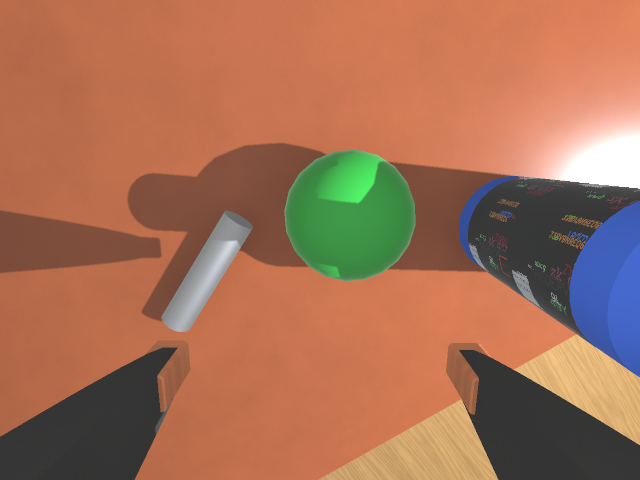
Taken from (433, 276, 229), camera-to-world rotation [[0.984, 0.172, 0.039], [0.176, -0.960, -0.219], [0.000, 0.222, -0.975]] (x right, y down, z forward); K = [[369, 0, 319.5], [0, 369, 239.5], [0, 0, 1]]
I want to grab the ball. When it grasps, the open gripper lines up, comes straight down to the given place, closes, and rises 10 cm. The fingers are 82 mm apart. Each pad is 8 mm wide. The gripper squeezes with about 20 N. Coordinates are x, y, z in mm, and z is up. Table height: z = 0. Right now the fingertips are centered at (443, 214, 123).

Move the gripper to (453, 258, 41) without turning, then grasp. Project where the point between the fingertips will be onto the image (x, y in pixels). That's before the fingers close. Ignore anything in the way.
(353, 199)

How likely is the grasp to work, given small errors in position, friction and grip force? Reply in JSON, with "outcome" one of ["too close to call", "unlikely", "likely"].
{"outcome": "likely"}

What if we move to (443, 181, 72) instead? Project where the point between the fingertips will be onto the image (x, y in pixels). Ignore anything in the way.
(306, 363)

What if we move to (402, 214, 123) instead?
(188, 336)

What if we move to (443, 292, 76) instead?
(353, 119)

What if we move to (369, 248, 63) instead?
(169, 193)

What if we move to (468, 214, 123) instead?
(393, 369)

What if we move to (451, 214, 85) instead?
(337, 312)

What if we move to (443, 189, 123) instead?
(305, 425)
